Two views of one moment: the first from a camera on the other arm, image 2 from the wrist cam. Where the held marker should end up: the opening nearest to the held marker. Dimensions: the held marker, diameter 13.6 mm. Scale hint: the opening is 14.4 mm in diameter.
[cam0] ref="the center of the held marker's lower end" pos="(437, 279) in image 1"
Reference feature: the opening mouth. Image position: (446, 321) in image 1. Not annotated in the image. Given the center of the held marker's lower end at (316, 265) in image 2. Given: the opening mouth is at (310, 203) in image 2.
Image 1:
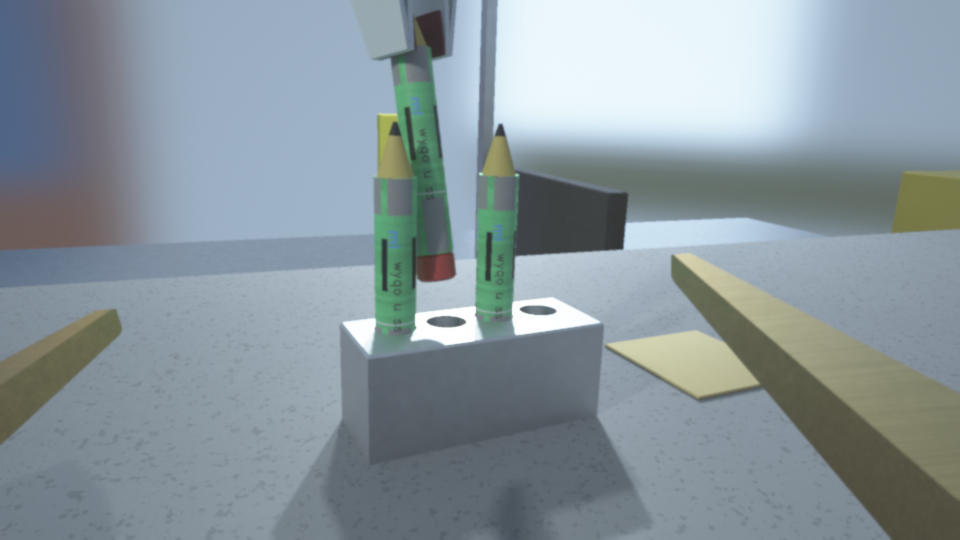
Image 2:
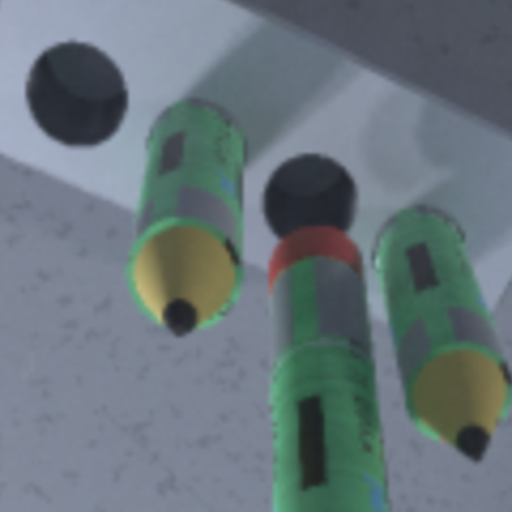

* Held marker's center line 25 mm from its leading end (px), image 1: (428, 206)
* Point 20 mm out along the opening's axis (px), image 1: (447, 265)
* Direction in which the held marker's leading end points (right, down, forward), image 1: [0.11, 0.99, 0.13]
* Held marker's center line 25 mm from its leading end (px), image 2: (322, 366)
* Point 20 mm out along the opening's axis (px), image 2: (315, 249)
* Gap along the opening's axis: 14.3 mm
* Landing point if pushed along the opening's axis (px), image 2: (312, 231)
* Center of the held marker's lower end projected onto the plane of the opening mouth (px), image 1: (436, 318)
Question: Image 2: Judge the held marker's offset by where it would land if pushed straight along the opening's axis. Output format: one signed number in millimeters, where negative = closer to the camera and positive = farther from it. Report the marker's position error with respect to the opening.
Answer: 4.3
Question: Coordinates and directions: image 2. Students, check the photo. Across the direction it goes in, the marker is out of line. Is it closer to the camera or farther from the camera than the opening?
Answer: Farther
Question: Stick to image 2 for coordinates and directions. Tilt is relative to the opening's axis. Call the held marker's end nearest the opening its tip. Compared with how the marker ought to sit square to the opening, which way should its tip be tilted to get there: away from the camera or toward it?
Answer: Away from the camera
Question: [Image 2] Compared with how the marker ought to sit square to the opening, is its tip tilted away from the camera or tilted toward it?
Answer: Toward it
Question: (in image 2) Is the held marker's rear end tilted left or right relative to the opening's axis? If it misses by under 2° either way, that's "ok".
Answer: ok
